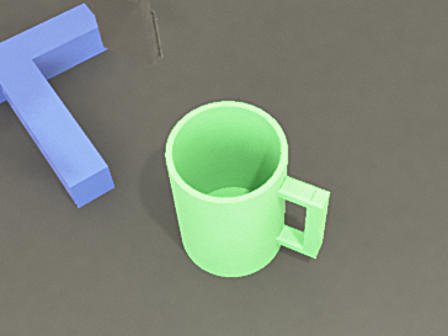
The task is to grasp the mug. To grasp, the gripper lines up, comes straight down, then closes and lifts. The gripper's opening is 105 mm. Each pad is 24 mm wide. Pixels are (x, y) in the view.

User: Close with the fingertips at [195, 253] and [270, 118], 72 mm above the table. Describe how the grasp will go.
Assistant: It's held firmly, and lifts cleanly.
